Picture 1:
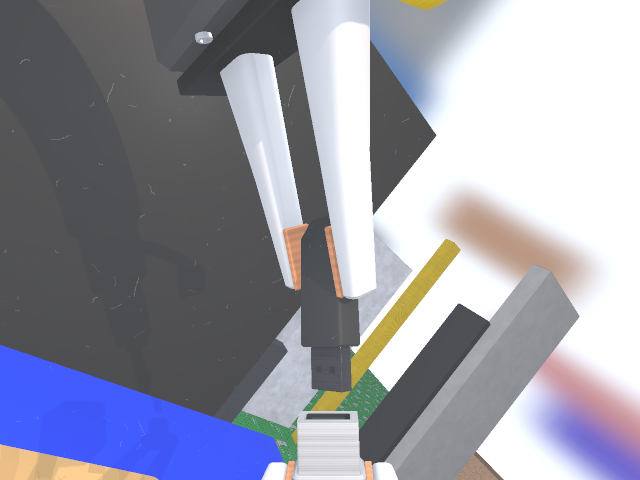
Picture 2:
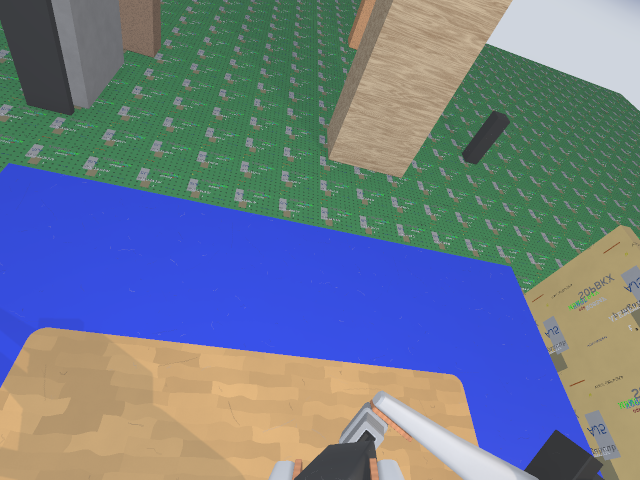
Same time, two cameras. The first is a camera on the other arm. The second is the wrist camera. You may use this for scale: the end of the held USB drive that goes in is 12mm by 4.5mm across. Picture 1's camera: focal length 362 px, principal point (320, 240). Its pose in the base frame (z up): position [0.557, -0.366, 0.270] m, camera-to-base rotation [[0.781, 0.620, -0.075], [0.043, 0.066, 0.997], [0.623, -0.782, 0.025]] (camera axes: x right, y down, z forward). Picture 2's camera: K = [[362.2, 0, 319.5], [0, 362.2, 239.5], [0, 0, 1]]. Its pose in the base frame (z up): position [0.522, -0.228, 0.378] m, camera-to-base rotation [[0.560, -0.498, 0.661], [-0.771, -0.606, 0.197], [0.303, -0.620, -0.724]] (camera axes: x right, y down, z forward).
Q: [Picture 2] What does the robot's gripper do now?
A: Tilt the held USB drive's rear end 7 degrees right and 4 degrees away from the camera, pivoting on its tip. Twist it 40 degrees counterclockwise, as seen from its rear end. Shift the held USB drive 0.6 mm right and 1.5 mm away from the camera. Then push it straight in.
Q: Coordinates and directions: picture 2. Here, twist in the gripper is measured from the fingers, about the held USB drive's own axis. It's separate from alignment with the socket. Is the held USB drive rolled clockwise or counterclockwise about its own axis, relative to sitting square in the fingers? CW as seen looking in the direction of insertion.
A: counterclockwise
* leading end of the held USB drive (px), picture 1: (331, 389)
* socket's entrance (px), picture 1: (328, 416)
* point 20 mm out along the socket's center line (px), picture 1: (326, 343)
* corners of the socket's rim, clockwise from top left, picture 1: (307, 413), (349, 413), (350, 419), (305, 419)
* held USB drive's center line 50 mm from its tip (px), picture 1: (327, 224)
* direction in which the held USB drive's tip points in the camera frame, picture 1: [0.02, 0.96, -0.26]
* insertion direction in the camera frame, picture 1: [0.02, 0.99, -0.12]
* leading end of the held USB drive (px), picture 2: (359, 448)
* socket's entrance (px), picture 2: (361, 446)
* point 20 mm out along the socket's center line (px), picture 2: (357, 469)
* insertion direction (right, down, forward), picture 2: [0.17, 0.19, 0.97]
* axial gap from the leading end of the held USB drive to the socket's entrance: 6.9 mm
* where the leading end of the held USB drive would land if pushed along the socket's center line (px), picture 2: (360, 442)
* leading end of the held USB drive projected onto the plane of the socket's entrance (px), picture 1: (331, 415)
